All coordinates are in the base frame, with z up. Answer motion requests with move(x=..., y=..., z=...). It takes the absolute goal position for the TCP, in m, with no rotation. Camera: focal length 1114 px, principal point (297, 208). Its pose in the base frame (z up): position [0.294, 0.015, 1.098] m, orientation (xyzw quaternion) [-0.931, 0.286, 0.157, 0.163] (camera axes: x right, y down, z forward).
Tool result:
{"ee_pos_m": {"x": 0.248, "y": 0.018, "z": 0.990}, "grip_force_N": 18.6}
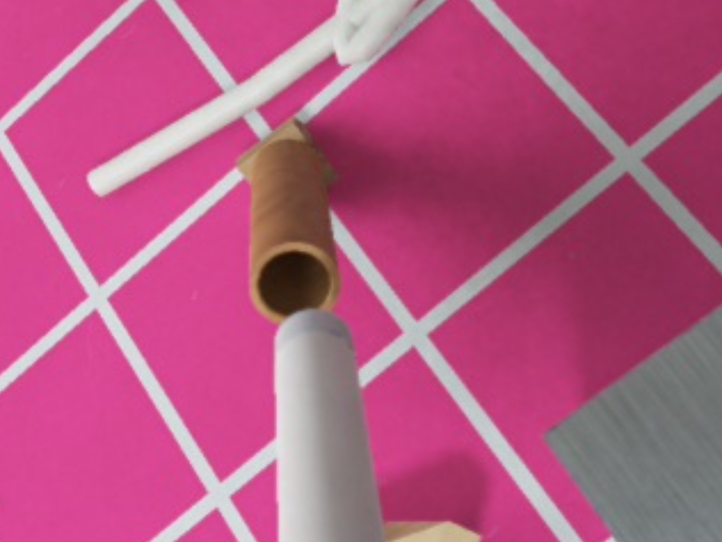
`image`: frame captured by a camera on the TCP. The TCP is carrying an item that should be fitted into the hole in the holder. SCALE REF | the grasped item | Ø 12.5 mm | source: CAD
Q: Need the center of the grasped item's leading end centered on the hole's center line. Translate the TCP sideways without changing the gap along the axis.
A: move(x=0.245, y=0.018, z=0.990)
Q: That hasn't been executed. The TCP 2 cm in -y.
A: move(x=0.248, y=-0.002, z=0.990)
